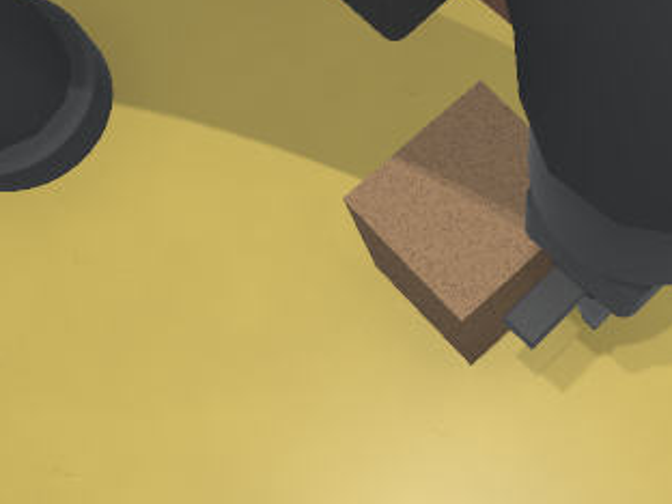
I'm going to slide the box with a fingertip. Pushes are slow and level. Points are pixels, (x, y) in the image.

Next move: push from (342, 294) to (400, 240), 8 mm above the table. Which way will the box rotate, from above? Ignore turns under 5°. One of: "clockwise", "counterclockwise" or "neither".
clockwise
